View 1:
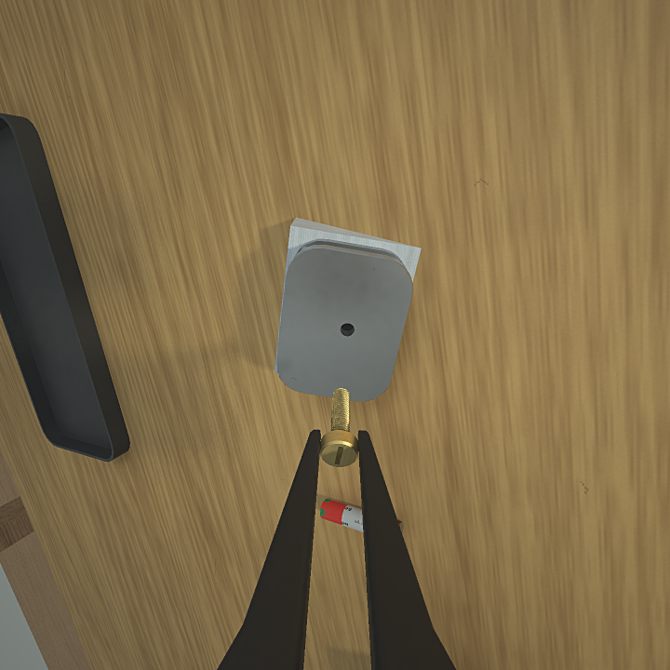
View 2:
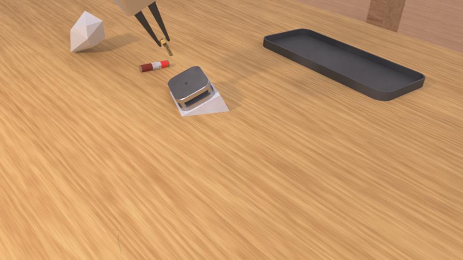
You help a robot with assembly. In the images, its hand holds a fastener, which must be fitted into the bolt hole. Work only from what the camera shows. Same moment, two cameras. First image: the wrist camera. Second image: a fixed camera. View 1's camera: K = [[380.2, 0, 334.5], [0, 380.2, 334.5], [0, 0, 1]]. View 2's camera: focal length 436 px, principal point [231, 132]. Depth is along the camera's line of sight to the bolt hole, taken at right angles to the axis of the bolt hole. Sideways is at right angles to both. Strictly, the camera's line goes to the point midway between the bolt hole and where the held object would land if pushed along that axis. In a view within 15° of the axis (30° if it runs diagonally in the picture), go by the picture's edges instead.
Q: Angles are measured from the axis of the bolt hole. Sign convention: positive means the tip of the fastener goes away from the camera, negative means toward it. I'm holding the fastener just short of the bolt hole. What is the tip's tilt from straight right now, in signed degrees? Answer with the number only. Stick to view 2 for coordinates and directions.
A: -9

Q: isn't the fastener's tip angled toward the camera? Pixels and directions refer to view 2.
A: yes

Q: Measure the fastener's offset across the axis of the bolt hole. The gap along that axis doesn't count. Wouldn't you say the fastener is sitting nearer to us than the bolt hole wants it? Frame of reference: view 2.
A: No

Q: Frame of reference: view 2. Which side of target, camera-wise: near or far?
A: Far.

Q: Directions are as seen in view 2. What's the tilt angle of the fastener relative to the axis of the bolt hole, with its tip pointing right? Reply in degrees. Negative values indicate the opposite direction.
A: 1
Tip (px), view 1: [341, 394]
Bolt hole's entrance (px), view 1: [347, 329]
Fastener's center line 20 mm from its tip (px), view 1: [339, 447]
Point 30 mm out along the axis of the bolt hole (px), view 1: [346, 366]
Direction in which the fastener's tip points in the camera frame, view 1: [0.04, -0.54, 0.84]
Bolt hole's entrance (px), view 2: [186, 83]
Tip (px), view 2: [171, 55]
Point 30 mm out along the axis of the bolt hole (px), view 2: [175, 63]
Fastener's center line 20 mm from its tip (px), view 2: [163, 41]
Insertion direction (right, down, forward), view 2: [0.37, 0.70, 0.61]
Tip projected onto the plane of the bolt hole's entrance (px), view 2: [185, 81]
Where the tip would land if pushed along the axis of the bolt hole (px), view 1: [343, 340]
